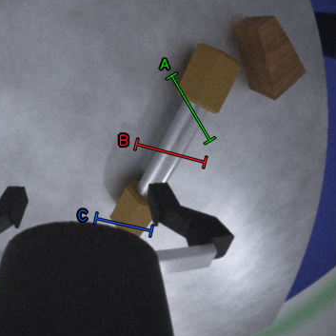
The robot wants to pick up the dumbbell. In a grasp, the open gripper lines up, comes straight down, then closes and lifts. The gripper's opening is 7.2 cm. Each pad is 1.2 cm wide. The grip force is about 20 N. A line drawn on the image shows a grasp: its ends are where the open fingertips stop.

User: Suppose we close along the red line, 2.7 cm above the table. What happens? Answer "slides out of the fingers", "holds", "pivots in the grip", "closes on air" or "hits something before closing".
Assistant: slides out of the fingers
